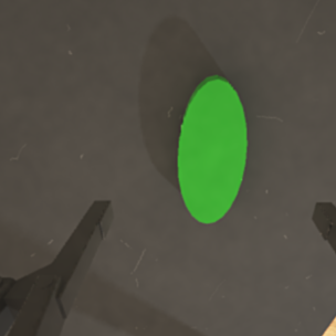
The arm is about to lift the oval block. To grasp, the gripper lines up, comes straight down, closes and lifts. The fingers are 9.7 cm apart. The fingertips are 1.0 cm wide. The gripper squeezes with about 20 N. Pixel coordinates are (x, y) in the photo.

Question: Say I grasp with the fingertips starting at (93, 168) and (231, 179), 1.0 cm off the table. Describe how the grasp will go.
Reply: A finger hits the oval block on the way in.
